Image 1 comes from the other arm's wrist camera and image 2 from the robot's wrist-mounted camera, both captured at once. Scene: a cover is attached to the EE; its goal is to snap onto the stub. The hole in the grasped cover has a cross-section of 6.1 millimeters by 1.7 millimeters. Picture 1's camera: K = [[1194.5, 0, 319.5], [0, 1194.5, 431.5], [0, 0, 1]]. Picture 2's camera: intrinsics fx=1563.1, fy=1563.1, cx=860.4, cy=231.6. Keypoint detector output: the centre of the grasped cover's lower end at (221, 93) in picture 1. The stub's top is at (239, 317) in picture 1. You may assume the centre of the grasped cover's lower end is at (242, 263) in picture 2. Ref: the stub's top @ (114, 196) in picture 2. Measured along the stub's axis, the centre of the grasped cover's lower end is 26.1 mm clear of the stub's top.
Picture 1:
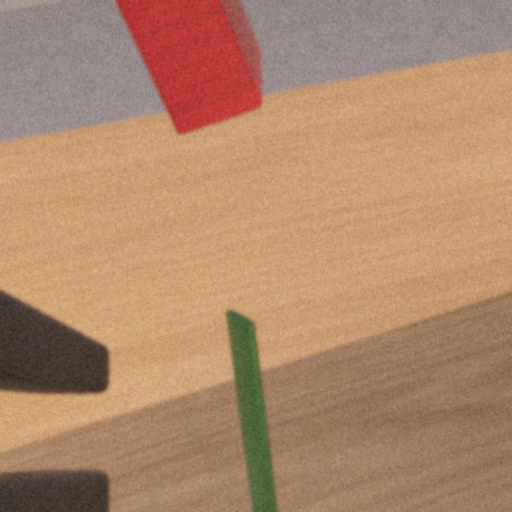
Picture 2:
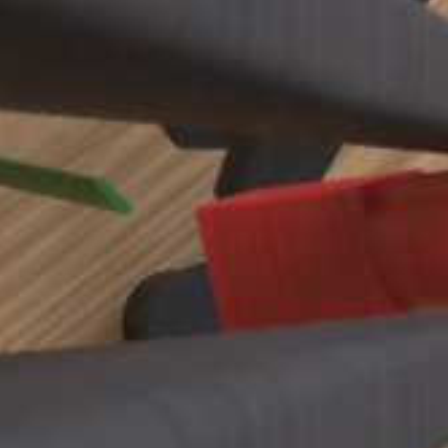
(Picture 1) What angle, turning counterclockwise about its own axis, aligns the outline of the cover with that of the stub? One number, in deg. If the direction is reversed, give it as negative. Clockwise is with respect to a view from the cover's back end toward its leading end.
35.6
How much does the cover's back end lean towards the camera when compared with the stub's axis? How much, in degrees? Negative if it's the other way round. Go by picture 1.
8.6
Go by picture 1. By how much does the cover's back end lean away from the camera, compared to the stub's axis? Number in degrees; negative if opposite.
-8.6
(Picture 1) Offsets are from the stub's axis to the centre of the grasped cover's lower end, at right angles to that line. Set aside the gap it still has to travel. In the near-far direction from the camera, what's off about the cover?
It's too far from the camera.
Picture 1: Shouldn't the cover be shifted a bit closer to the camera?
Yes
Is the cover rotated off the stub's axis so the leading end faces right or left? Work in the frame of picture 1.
Right
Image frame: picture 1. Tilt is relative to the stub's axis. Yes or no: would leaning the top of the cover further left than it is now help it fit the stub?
no
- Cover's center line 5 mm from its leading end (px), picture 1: (204, 53)
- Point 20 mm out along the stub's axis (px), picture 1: (219, 158)
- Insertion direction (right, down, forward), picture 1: [0.08, 0.85, 0.53]
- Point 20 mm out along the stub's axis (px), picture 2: (211, 217)
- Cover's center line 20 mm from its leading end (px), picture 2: (392, 246)
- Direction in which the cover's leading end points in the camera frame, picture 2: [-0.91, 0.09, 0.39]
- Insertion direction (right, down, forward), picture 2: [-0.81, -0.13, 0.58]
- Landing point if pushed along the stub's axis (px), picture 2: (112, 231)
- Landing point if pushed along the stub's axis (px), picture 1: (247, 302)
